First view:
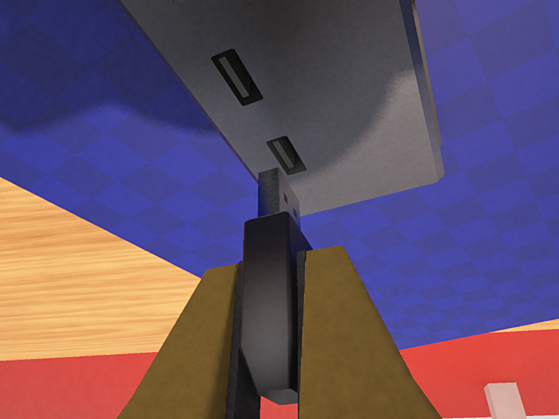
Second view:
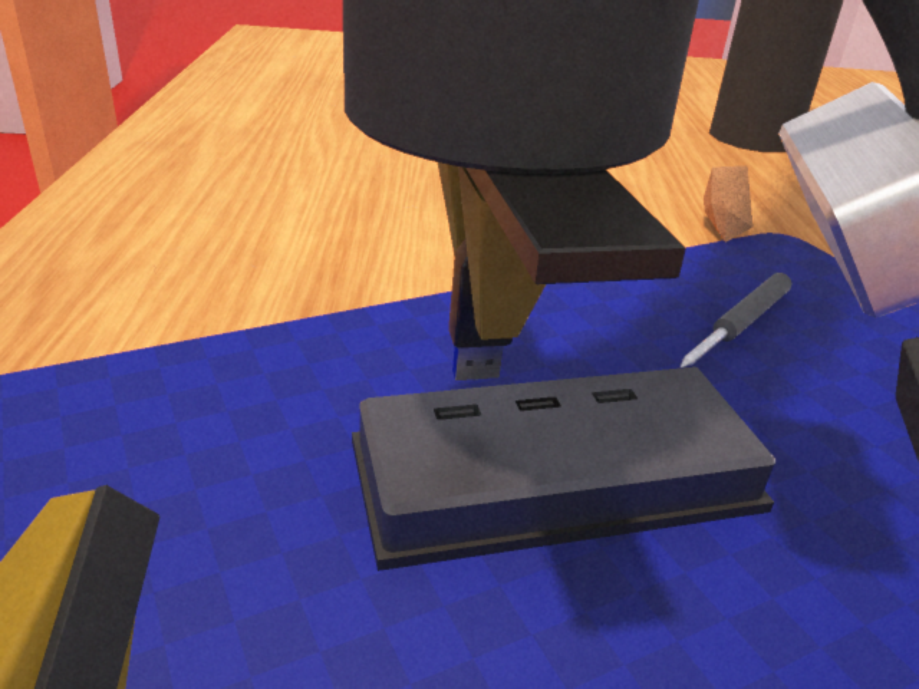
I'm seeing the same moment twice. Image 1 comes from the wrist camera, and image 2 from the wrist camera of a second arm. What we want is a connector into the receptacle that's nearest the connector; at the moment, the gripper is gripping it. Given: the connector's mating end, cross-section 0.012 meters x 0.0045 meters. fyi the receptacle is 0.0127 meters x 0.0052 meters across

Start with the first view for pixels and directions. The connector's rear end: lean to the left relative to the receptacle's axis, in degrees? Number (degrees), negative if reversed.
-1
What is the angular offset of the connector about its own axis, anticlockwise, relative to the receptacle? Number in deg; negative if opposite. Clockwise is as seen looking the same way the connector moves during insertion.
-2
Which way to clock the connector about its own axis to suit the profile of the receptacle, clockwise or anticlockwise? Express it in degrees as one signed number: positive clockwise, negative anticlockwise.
-2
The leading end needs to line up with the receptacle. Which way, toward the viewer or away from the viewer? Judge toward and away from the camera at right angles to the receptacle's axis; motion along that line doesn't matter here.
away
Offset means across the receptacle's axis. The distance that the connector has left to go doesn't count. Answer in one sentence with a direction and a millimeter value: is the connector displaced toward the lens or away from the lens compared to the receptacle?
It is displaced 3.8 mm toward the lens.
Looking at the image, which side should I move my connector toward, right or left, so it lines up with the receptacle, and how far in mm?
Right, 1.7 mm
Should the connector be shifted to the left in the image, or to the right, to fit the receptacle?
It should be shifted to the right.
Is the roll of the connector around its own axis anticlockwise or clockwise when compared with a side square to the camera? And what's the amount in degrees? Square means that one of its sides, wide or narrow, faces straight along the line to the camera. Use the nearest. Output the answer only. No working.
anticlockwise, 21°
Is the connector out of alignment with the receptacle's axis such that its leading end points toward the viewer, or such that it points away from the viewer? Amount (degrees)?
away, 1°
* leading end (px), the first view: (279, 186)
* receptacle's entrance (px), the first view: (287, 156)
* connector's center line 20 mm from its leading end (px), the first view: (281, 272)
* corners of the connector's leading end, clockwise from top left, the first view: (257, 172), (278, 166), (299, 200), (280, 205)
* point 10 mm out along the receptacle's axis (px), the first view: (287, 190)
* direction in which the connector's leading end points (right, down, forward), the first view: [-0.02, -0.81, 0.59]
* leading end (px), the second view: (475, 374)
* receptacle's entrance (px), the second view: (457, 412)
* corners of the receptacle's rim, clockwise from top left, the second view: (432, 408), (477, 403), (482, 415), (436, 420)
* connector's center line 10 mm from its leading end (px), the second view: (479, 344)
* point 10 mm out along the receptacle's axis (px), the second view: (460, 382)
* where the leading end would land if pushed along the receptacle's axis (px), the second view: (472, 410)
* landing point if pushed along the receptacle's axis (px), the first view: (279, 144)
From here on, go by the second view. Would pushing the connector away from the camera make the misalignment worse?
Yes
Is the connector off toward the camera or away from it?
away
